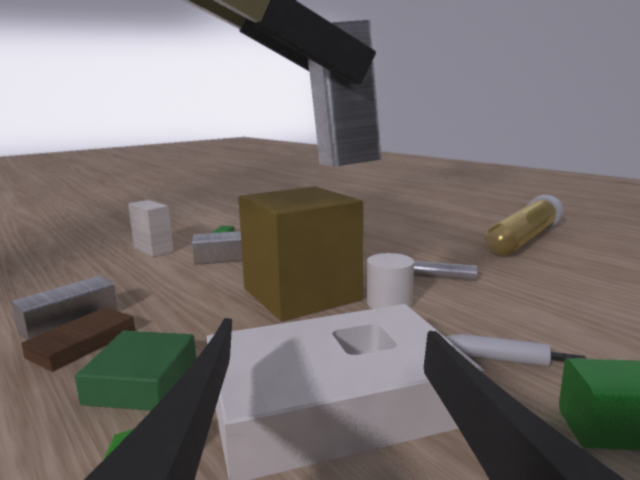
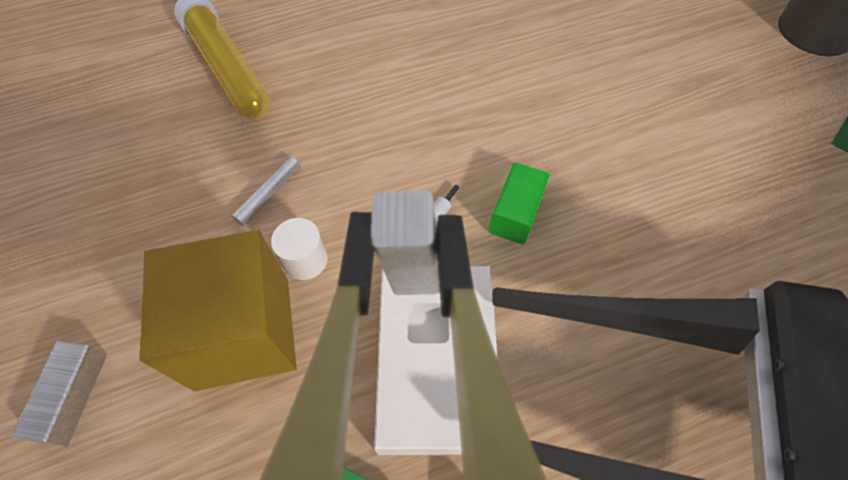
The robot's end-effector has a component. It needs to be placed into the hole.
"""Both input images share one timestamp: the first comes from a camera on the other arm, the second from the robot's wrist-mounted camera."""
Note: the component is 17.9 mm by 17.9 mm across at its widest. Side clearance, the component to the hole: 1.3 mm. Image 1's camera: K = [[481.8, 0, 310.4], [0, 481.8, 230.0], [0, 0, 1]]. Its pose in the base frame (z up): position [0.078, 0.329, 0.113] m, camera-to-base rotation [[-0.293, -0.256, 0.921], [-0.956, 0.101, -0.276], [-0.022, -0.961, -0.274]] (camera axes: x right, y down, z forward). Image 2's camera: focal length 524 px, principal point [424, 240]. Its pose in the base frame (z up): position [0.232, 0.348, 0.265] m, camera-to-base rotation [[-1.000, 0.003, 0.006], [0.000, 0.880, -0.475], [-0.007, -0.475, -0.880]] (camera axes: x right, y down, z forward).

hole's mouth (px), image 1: [363, 338]
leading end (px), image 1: [349, 161]
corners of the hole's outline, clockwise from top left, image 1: [329, 331], [377, 323], [400, 347], [348, 356]
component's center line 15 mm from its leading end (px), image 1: [345, 118]
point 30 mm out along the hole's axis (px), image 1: [364, 265]
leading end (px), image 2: [416, 271]
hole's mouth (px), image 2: [428, 322]
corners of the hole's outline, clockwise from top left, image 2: [407, 303], [449, 303], [450, 343], [407, 343]
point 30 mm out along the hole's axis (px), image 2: [428, 299]
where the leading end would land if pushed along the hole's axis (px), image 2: [419, 330]
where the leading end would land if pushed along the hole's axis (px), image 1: [349, 335]

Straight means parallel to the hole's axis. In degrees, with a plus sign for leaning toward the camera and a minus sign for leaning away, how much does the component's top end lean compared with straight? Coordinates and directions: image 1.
-2°

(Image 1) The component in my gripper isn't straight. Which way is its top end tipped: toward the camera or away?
Away from the camera.

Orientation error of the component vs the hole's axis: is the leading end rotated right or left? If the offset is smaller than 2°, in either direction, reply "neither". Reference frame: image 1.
right

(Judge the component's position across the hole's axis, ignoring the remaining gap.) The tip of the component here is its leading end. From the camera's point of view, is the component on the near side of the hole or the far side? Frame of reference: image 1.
The far side.

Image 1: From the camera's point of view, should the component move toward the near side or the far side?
Toward the near side.

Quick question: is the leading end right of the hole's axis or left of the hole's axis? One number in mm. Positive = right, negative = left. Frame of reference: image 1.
-5.4

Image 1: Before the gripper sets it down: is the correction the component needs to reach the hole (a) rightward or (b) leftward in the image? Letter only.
a

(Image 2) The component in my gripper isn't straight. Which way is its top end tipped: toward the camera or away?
Toward the camera.

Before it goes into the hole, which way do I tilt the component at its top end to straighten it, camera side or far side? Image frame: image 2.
Far side
